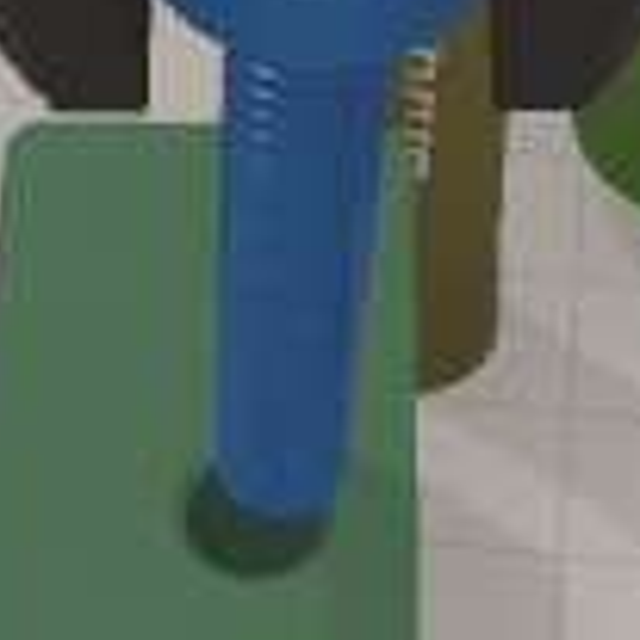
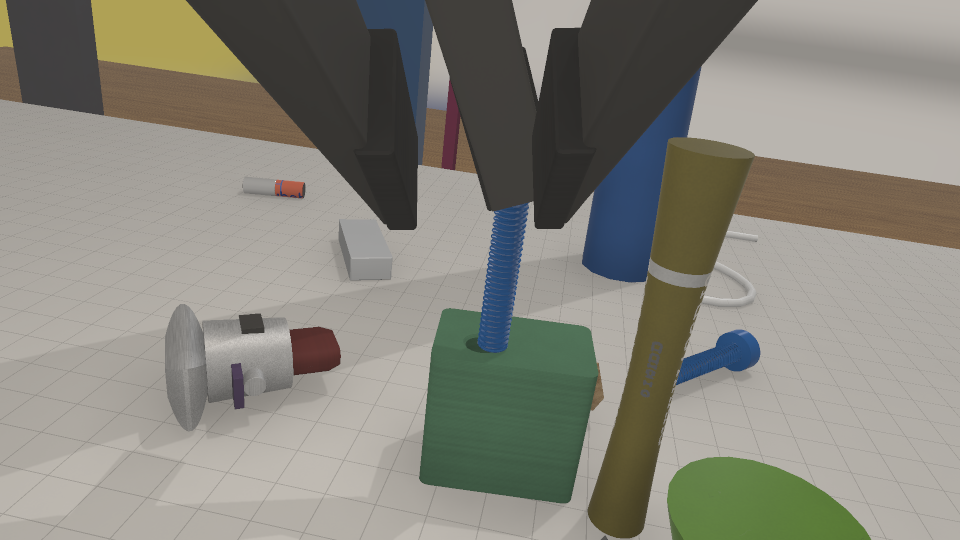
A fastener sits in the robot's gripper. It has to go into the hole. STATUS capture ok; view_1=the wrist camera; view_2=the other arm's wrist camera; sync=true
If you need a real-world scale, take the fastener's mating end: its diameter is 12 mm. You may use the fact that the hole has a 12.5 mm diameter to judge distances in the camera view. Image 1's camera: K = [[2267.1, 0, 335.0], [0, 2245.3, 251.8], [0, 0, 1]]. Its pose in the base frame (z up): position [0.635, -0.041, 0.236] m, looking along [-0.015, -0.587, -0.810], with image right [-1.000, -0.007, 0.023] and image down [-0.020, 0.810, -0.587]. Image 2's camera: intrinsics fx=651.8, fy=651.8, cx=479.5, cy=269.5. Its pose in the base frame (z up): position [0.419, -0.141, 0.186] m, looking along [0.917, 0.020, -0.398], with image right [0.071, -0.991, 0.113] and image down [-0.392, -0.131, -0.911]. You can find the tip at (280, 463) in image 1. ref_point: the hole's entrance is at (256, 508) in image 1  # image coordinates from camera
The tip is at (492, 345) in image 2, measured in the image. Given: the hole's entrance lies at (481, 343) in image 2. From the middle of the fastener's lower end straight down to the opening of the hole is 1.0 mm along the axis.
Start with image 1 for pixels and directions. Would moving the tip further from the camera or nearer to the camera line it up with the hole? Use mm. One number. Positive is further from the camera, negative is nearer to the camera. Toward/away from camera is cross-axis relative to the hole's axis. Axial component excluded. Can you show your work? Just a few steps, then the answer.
Image 1: tip at (280, 463), hole at (256, 508)
Image 2: tip at (492, 345), hole at (481, 343)
Let g be the gap along the axis, d the offset away from image 1's camera, and s the offset to the right in image 1
s ≈ 2.1 mm
In image 1 it looks 4.0 mm out along the axis: 0.49 g + 0.87 d - 0.01 s = 4.0
In image 2 it looks -0.2 mm out along the axis: 0.87 g + 0.01 d - 0.5 s = -0.2
Solving: g = 0.9 mm, d = 4.1 mm
=> -4.1
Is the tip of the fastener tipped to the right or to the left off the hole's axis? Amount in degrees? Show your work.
Tip at (280, 463)
50 mm back along its center line: (303, 109)
If it were straight, that would be at (282, 109)
The difference has a component of 21.0 px to the right
At about 14.01 px/mm, that's 21.0 / 14.01 = 1.5 mm
Its back end leans asin(1.5 / 50) = 2° that way, so its tip points to the left
=> Left, 2°
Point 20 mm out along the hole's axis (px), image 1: (255, 388)
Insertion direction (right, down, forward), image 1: [-0.02, 0.59, 0.81]
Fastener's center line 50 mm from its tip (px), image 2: (509, 223)
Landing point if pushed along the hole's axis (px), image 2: (492, 347)
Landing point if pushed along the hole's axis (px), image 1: (280, 469)
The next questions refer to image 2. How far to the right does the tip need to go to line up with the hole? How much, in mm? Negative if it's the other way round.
-4.1
